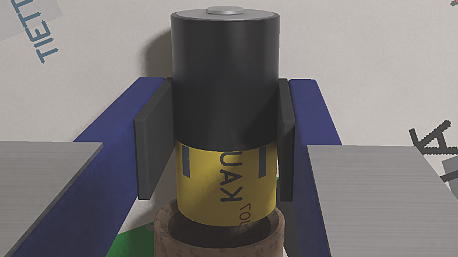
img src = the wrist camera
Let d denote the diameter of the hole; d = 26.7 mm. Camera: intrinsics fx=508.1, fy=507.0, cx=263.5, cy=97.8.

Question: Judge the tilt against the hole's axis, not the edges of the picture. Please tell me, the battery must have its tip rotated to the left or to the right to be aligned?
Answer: To the left.

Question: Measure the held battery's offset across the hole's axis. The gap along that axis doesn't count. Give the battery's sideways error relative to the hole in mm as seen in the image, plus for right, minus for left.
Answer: +1.7 mm

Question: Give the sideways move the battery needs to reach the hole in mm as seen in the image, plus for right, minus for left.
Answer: -1.7 mm

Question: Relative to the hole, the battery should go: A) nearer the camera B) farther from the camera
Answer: A

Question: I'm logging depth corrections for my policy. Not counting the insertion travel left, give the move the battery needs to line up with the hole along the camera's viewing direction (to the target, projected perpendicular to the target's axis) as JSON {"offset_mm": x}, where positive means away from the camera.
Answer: {"offset_mm": -4.2}
